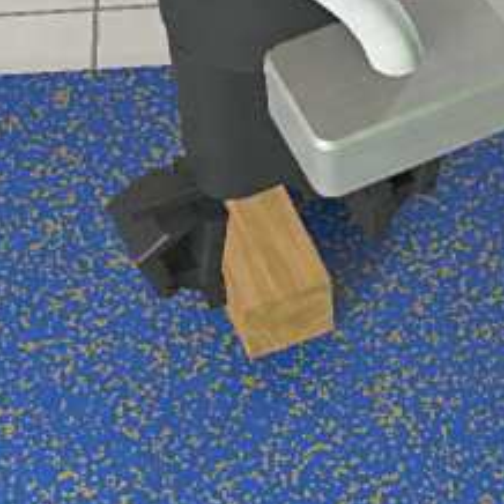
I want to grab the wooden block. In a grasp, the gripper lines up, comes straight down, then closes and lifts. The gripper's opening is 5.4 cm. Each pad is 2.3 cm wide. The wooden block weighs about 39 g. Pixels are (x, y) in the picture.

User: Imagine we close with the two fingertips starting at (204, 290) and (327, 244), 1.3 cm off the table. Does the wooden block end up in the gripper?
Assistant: Yes.
